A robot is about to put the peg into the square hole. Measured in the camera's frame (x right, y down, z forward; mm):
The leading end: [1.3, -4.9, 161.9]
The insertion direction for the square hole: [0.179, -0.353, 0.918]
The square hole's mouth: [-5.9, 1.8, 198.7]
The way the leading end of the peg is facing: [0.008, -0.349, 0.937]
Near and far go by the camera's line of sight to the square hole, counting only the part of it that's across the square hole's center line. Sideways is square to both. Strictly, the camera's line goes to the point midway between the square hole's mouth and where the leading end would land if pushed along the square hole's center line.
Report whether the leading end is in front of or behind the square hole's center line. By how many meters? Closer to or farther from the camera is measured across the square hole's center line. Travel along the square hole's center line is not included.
In front, 0.023 m
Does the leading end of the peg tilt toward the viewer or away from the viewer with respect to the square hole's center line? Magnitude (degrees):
Away, 5 deg
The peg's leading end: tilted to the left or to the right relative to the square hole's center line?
Left
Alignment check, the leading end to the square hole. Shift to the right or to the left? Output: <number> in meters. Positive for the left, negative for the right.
0.002
